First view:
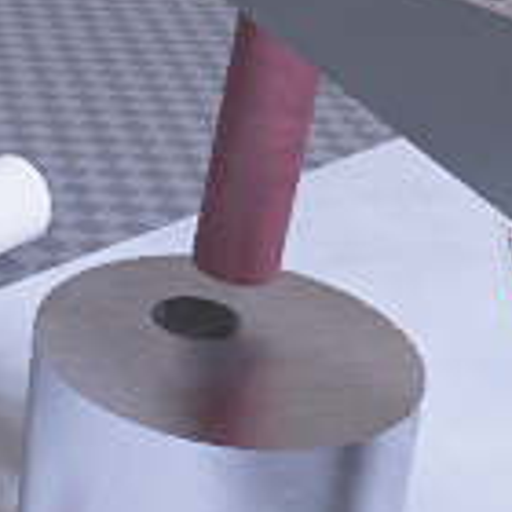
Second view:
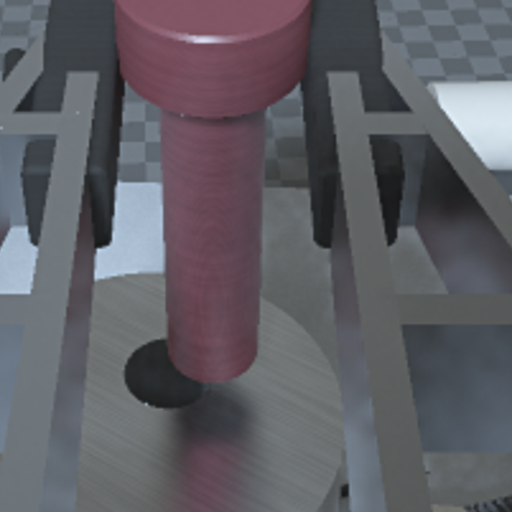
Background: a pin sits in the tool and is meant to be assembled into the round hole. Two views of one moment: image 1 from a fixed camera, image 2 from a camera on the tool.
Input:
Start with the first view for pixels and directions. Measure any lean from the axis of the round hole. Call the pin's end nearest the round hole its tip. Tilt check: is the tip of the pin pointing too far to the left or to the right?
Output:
left

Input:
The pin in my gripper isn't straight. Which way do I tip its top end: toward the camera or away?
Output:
Away from the camera.

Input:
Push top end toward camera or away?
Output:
away

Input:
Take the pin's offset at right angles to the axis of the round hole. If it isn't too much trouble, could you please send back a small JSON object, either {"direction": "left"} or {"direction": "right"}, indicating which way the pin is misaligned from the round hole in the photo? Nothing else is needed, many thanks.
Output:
{"direction": "right"}

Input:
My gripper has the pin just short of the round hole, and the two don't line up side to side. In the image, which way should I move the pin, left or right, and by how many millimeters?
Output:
Left, 5 mm

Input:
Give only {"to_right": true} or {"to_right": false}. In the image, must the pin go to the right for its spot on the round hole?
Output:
{"to_right": false}

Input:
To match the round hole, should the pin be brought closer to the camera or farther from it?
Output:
Closer

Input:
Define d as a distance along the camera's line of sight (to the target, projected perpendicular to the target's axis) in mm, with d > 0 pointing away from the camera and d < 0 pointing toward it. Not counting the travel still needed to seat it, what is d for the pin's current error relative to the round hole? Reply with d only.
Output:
5

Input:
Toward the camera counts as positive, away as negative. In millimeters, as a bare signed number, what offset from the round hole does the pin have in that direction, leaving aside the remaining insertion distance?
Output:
-5
